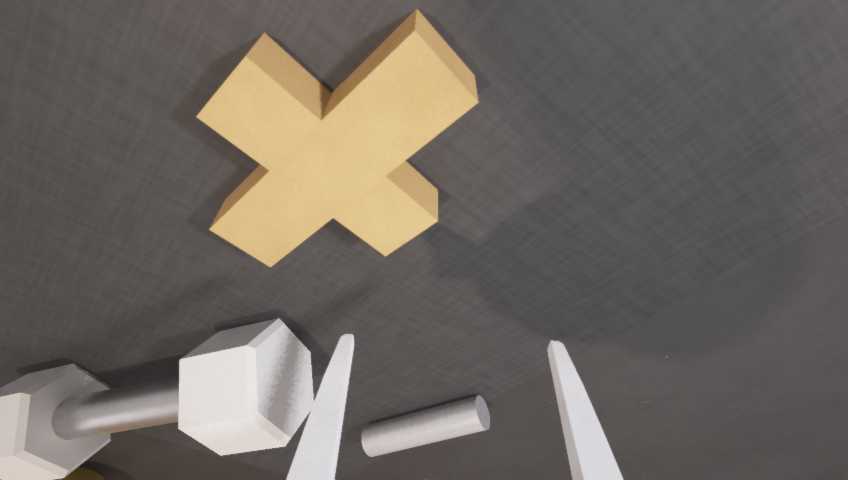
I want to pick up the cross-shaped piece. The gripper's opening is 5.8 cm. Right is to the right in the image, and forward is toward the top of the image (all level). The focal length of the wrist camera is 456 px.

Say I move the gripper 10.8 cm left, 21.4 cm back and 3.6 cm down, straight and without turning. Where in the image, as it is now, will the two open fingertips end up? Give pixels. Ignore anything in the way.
(235, 475) and (320, 478)

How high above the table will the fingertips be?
3.3 cm

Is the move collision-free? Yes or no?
No

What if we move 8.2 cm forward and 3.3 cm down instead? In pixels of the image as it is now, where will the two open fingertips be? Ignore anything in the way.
(334, 6) and (590, 15)

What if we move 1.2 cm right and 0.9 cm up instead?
(390, 365) and (596, 371)

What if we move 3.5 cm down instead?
(366, 255) and (531, 261)

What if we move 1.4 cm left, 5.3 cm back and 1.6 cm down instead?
(337, 383) and (482, 388)
